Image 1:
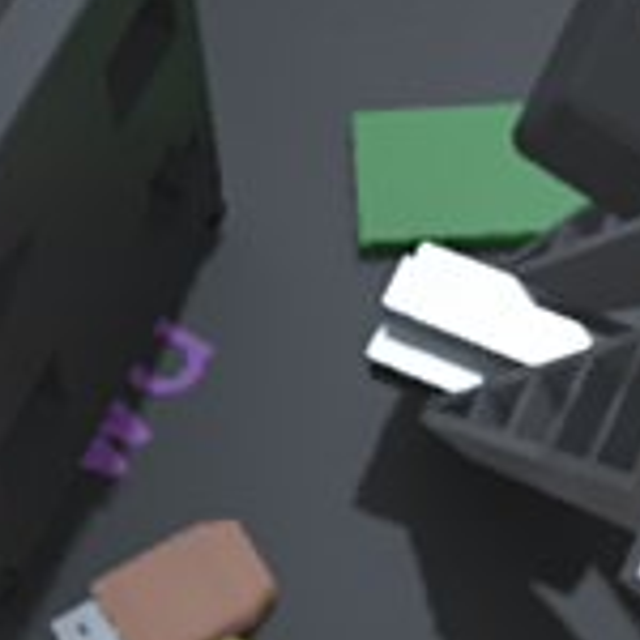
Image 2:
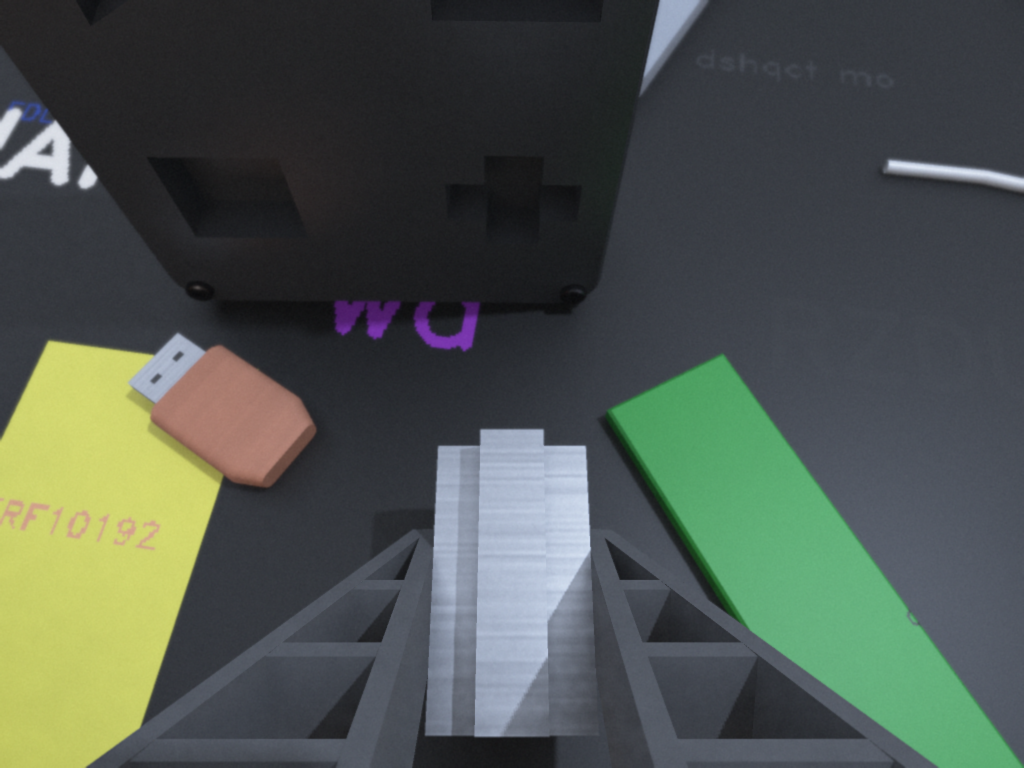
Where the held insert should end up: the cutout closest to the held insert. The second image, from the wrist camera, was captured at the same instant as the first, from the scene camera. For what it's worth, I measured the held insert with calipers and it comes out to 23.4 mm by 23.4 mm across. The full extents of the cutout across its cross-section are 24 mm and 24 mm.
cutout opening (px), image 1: (166, 194)
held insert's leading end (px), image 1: (397, 310)
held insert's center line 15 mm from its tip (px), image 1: (475, 342)
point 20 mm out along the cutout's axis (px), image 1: (267, 235)
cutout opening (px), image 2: (513, 203)
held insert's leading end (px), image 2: (512, 455)
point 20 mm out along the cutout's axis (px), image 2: (512, 298)
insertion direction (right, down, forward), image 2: [0.00, -0.90, 0.43]
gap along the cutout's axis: 44.8 mm
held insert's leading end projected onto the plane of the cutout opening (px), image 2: (512, 234)
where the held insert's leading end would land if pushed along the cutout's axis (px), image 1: (171, 218)
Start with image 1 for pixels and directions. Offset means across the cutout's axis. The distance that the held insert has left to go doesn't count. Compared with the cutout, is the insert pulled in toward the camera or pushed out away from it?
Pushed out
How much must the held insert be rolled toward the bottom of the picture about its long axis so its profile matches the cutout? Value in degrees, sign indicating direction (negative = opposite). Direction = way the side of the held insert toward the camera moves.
-1
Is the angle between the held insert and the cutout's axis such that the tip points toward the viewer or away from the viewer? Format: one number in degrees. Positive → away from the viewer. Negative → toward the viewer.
0
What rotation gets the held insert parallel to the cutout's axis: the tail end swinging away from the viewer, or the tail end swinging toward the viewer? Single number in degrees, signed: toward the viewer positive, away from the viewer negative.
0
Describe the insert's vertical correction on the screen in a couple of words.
Move it up
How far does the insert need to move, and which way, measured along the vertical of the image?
3.7 mm toward the top
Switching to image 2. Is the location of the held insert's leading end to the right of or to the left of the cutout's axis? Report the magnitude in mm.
0.0 mm
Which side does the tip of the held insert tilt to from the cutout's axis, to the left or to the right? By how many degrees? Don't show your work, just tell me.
0 degrees
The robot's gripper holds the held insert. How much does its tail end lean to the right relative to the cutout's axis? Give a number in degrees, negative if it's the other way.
0
